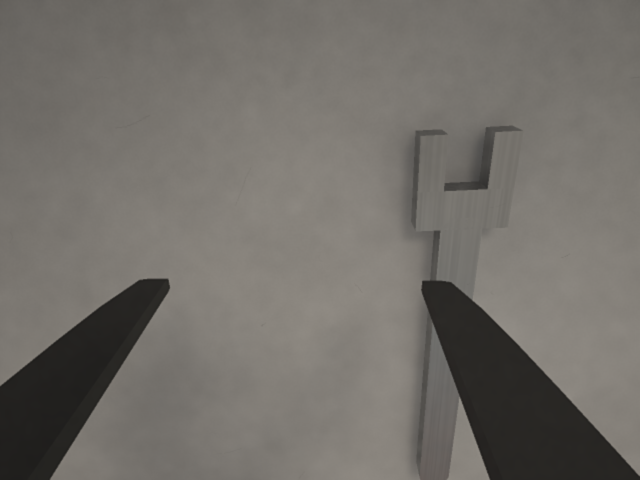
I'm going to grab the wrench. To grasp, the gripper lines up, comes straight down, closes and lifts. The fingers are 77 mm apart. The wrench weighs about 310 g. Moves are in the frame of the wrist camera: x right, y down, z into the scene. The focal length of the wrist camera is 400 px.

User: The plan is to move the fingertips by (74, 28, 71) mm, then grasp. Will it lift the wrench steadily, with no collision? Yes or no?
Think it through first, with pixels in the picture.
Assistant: Open fingertips: (377, 326) and (538, 327)
Their height above the table: 5 mm
Way in: clear.
The fingers overlap it by 5 mm from their tips.
Width at the pads: 17 mm
Once gripped, the pads press on it head-on.
Weight: about 310 g
Center of mass: (447, 325), 1 mm horizontally from the middle of where it's gripped
The pads can hold that.
Answer: Yes

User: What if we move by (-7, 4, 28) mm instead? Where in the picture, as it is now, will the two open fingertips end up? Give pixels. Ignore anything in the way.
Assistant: (178, 285) and (382, 286)

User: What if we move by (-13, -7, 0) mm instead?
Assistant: (127, 261) and (379, 263)
